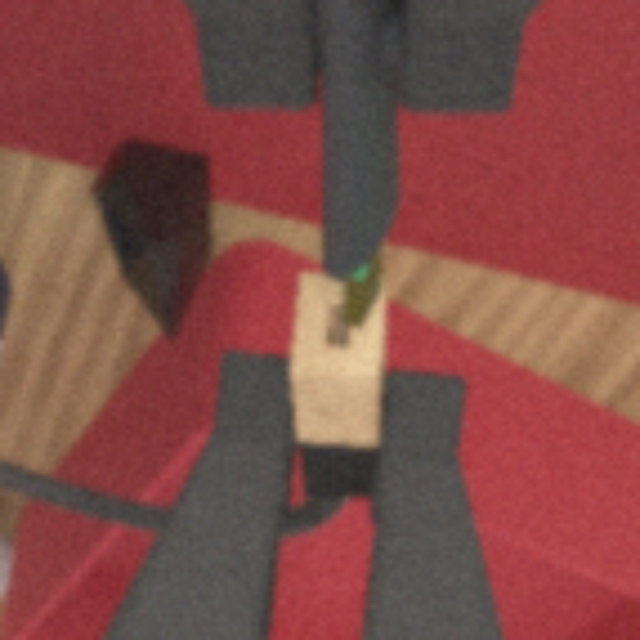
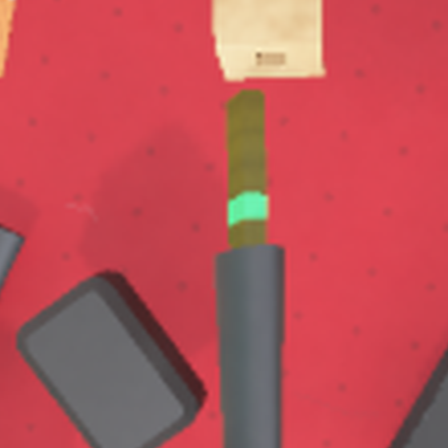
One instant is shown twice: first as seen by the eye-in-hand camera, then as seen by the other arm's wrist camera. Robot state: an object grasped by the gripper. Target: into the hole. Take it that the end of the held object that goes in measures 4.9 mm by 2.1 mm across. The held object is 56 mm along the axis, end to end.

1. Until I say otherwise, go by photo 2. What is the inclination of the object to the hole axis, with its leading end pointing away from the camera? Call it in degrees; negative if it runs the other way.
0
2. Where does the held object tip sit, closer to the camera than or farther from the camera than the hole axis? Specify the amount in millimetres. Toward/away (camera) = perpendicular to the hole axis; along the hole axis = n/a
0.3 mm farther
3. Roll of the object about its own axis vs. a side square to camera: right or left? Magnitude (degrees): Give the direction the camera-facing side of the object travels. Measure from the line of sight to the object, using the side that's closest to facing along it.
Unclear from this view: somewhere between 9° left and 26° right. A closer look or another angle would help.
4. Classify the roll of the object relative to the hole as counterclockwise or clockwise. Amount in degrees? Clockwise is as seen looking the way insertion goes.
20° clockwise
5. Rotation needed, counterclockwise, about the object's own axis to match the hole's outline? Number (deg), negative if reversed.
20
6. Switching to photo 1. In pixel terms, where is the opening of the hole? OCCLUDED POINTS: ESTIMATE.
(339, 324)
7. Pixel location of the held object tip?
(362, 308)
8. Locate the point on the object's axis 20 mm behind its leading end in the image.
(361, 181)
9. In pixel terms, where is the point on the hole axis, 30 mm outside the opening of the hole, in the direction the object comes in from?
(332, 127)
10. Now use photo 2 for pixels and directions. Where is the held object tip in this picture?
(244, 96)
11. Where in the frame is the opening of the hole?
(271, 61)
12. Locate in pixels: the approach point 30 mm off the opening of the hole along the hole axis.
(278, 402)
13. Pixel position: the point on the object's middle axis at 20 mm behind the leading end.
(249, 323)
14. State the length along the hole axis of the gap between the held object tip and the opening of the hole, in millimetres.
2.9
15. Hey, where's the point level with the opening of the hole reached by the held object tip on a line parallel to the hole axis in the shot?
(244, 62)
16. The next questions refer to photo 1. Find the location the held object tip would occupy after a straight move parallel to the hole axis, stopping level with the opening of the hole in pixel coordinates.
(362, 324)
